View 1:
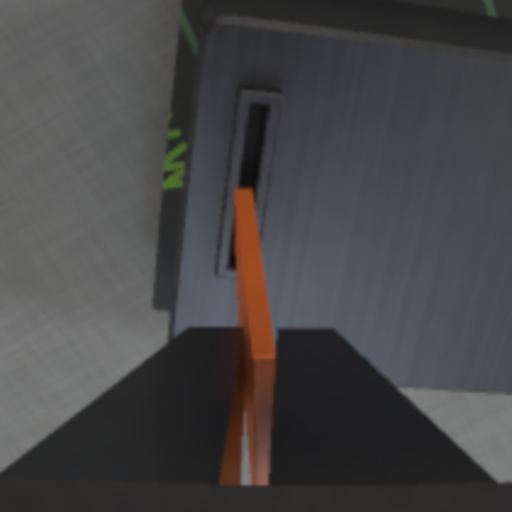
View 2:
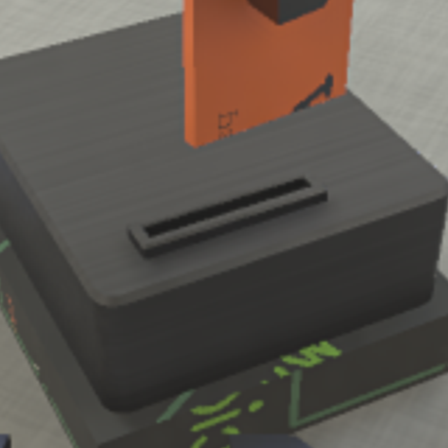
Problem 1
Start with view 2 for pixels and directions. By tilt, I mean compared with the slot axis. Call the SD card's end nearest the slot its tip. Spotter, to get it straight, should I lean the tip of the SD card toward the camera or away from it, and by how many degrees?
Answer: Away from the camera, 4°
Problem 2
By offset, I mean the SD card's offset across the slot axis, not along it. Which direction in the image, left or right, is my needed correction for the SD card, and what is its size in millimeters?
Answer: Left, 4.8 mm
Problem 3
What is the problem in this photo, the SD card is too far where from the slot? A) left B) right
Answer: B
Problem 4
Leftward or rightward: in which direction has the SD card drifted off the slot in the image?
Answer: Rightward
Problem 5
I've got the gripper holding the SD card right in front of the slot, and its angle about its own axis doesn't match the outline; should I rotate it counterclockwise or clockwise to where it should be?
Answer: Rotate it 8° clockwise.
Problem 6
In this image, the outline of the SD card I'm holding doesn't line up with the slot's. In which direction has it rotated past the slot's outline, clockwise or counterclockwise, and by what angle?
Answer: Counterclockwise, 8°.
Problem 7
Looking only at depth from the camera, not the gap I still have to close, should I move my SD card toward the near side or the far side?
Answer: Toward the near side.
